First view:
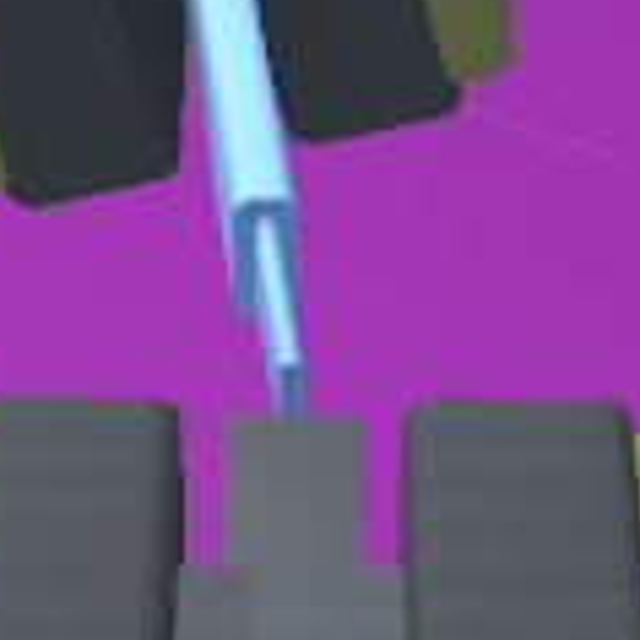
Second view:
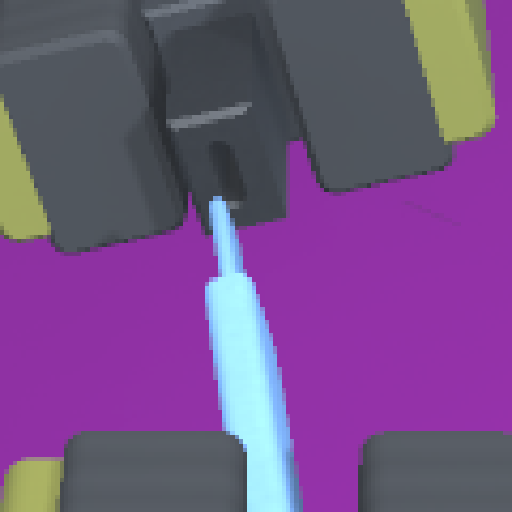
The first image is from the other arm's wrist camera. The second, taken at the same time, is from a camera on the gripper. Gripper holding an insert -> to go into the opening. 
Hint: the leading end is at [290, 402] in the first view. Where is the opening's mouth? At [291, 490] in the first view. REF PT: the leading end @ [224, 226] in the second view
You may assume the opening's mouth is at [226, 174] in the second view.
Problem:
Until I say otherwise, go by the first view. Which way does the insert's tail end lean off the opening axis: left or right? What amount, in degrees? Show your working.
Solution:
Leading end at [290, 402]
30 mm back along its center line: [221, 16]
If it were straight, that would be at [293, 18]
The difference has a component of 71.7 px left
At about 21.73 px/mm, that's 71.7 / 21.73 = 3.3 mm
Its tail end leans asin(3.3 / 30) = 6° that way, so its leading end points right
Final answer: Left, 6°
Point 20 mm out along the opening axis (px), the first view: [293, 205]
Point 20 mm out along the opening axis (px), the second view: [217, 375]
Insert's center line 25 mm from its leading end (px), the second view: [266, 484]
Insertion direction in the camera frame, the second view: [-0.02, -0.55, 0.83]
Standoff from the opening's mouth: 5.7 mm
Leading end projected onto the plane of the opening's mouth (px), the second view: [227, 173]
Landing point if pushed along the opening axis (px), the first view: [290, 489]
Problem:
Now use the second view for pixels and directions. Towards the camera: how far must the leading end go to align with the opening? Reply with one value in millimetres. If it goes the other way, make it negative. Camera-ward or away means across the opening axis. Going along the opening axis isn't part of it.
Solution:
-0.1
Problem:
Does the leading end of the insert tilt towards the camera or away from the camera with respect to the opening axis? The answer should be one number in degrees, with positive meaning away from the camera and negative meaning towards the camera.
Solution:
2
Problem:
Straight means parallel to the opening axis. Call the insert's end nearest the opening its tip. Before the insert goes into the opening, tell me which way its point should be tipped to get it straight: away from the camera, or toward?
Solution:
Toward
